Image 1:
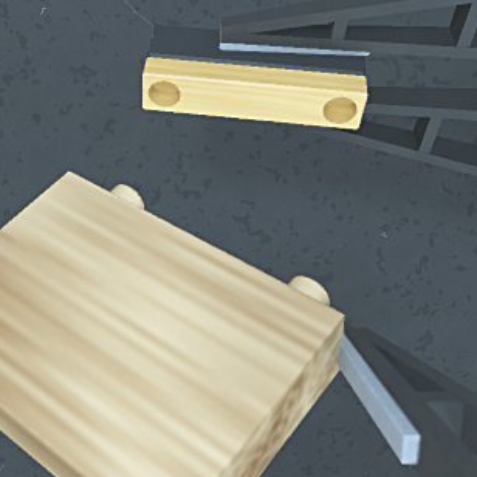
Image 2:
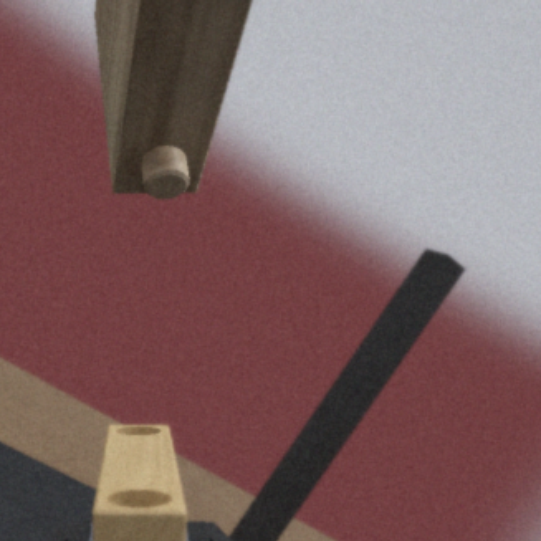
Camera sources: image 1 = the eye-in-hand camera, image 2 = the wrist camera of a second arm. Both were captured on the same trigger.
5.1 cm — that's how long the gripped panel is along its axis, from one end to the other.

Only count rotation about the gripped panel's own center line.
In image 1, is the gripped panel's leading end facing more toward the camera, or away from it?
away
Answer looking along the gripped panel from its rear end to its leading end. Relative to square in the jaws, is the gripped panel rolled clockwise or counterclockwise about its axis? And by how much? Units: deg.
12° counterclockwise
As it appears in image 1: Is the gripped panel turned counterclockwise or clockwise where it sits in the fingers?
counterclockwise
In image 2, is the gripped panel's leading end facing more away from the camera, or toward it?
toward
